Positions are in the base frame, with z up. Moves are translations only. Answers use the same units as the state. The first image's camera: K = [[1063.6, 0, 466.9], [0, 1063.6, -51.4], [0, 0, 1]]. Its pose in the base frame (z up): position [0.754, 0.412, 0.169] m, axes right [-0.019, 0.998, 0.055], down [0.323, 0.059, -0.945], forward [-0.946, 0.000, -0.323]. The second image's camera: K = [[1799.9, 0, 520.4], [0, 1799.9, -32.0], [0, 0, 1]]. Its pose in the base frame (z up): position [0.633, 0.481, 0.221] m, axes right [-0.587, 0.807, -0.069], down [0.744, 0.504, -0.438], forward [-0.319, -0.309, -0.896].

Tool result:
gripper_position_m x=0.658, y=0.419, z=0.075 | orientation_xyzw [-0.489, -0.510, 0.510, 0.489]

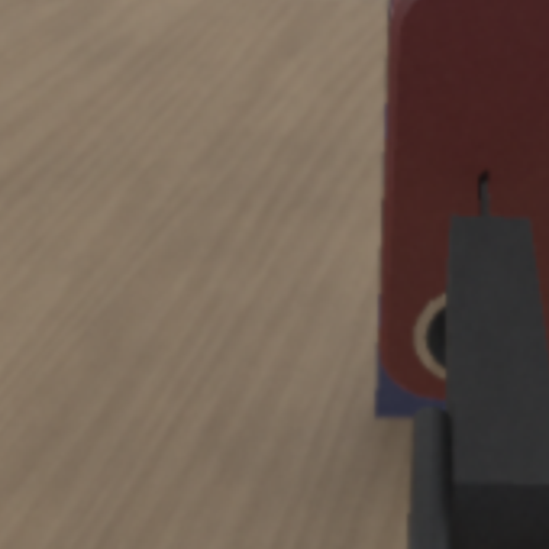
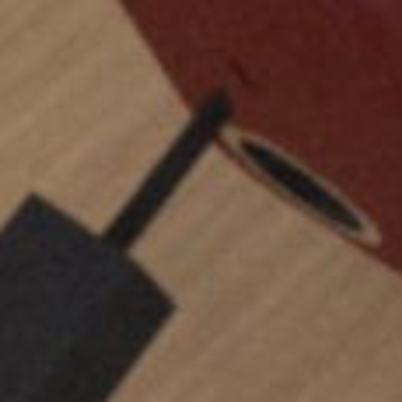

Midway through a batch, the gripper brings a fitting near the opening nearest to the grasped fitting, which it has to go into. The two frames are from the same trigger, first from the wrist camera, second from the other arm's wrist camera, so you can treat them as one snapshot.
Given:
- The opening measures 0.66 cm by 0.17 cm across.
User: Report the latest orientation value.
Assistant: [-0.489, -0.510, 0.510, 0.489]
